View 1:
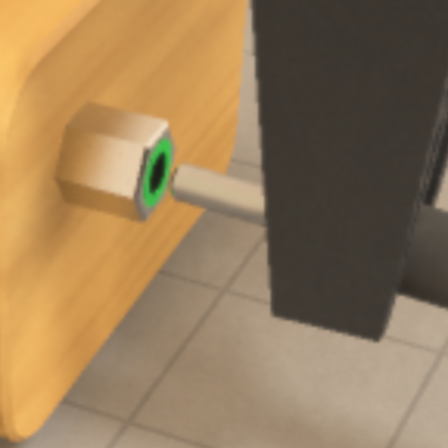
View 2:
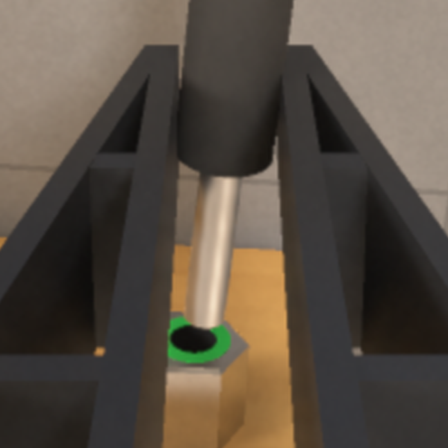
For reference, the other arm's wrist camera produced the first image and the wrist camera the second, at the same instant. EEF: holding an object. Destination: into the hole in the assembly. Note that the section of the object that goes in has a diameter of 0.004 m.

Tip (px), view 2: (203, 320)
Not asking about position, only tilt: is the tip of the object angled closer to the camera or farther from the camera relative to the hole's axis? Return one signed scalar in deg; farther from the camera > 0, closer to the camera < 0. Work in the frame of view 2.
0
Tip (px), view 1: (175, 179)
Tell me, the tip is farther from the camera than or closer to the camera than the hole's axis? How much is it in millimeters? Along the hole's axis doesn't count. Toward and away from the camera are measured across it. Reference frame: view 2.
0.4 mm closer
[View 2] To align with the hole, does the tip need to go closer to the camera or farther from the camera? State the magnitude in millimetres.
0.4 mm farther
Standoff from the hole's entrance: 2.4 mm
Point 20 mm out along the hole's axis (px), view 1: (336, 219)
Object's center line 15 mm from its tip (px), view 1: (307, 218)
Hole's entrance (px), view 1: (157, 173)
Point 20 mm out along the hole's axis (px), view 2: (202, 153)
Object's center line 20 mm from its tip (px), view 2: (225, 133)
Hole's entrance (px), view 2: (193, 339)
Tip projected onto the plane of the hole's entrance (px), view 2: (202, 341)
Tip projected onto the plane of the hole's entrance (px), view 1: (154, 174)
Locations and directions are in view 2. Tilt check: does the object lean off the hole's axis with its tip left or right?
Left
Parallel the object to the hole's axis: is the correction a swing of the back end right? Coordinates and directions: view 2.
No
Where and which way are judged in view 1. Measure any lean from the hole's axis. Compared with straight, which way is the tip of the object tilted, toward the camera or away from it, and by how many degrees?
Away from the camera, 2°
